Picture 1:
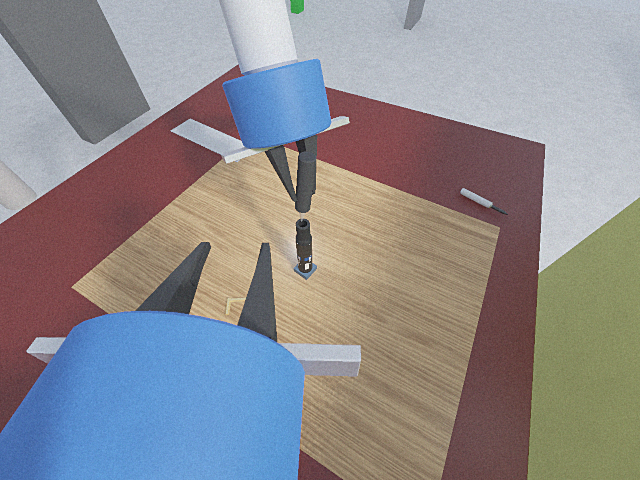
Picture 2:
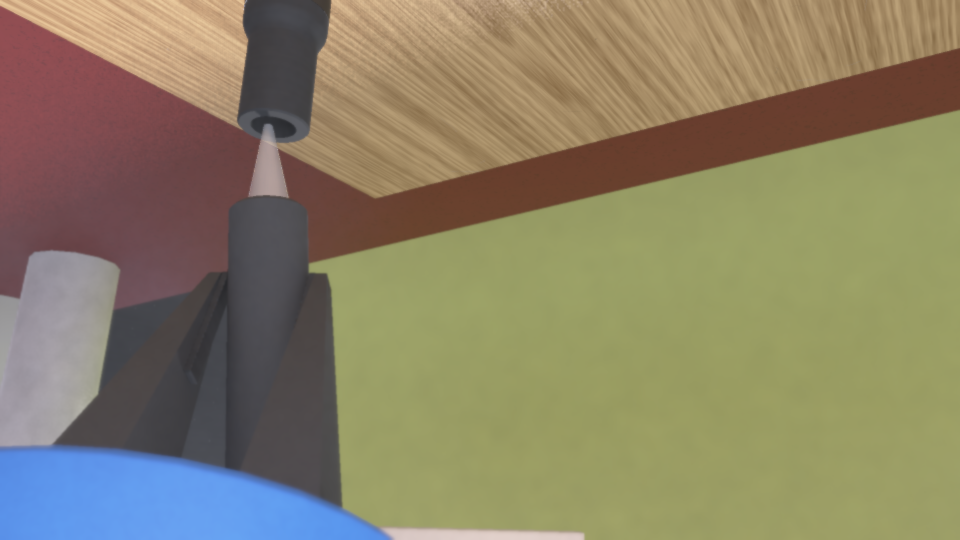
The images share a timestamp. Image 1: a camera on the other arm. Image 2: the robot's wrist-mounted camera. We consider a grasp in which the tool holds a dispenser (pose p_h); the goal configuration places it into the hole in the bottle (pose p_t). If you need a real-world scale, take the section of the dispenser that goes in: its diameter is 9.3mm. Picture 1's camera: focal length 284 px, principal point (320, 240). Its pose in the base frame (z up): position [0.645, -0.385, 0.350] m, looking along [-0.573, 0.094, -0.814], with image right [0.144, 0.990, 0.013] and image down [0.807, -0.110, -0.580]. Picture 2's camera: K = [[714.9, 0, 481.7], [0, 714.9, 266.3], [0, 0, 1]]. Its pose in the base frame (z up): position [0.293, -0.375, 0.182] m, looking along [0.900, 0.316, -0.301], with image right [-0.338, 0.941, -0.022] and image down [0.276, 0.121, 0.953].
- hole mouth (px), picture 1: (302, 223)
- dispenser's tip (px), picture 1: (301, 220)
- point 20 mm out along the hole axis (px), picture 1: (302, 211)
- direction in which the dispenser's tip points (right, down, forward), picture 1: [-0.11, 0.62, 0.78]
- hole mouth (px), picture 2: (273, 127)
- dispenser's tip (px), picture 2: (268, 126)
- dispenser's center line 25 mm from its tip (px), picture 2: (268, 230)
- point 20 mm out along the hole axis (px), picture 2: (263, 208)
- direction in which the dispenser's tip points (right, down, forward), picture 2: [-0.09, -0.95, 0.30]
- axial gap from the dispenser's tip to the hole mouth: 1.4 mm
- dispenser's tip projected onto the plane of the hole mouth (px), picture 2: (269, 120)
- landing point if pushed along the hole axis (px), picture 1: (301, 221)
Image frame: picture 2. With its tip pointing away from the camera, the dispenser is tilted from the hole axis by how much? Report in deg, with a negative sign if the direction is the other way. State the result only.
2
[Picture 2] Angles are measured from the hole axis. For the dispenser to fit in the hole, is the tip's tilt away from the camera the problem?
Yes
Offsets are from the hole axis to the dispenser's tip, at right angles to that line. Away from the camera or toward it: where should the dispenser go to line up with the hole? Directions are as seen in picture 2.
Away from it
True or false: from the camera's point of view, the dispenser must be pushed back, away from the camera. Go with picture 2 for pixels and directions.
True
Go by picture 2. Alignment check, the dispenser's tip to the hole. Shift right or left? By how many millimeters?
right, 1.2 mm
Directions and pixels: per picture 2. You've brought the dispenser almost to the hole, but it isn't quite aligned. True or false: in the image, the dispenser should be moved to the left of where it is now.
False
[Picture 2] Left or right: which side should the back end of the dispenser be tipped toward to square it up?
Left
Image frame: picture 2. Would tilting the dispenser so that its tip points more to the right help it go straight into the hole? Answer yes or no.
yes
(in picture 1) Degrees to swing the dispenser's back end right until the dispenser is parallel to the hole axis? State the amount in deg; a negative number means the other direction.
-6
